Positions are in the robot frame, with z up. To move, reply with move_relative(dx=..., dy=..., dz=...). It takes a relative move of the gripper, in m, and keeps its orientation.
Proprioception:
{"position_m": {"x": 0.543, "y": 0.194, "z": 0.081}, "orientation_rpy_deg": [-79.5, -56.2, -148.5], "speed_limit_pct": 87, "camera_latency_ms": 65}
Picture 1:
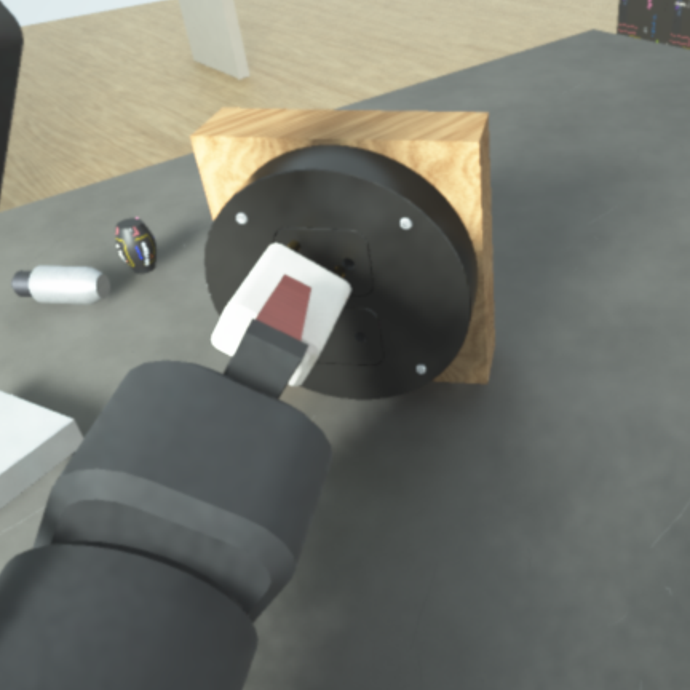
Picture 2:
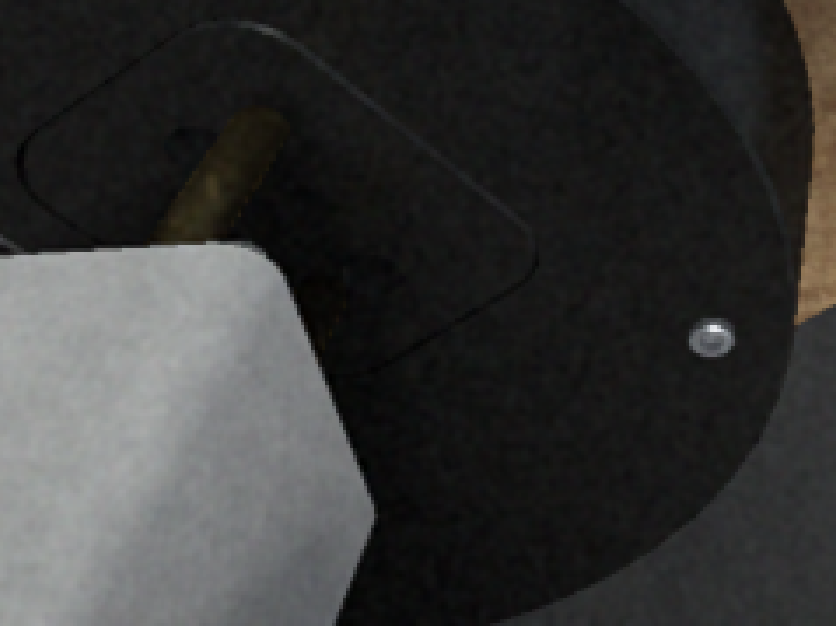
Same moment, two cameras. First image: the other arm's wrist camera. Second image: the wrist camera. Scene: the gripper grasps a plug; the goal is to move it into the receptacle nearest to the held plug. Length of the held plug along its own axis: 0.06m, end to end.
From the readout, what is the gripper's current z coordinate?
0.081
